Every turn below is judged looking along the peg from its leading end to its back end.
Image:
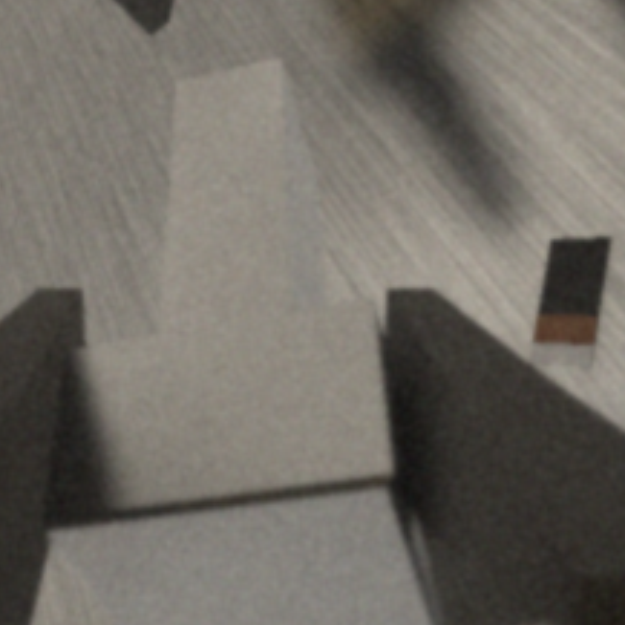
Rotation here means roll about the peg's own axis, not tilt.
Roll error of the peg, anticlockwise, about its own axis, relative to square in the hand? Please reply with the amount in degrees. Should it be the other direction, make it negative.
-15.4
